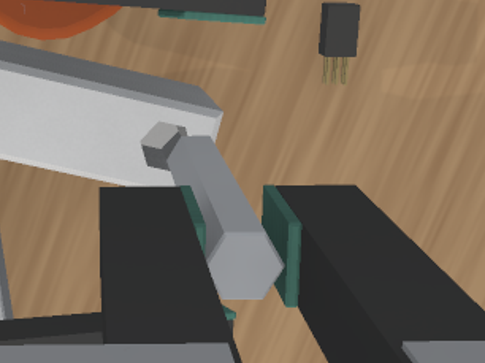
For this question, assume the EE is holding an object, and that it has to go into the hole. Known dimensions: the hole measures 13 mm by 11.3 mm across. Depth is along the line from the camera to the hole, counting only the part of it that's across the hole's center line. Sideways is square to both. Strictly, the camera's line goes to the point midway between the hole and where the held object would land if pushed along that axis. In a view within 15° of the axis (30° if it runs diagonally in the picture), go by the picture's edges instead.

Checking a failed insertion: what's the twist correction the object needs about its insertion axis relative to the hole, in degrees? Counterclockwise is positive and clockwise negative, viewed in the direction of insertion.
-13.9°
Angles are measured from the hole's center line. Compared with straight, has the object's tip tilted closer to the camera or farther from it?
Farther from the camera.
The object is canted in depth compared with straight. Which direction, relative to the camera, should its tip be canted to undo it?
Toward the camera
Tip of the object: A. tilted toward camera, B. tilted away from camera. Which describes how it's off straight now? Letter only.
B
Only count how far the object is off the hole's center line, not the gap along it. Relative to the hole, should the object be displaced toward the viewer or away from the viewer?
Away from the viewer
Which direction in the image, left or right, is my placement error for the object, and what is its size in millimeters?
Right, 4 mm
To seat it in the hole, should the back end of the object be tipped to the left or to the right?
right
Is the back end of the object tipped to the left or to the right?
left
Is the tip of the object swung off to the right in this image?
Yes.
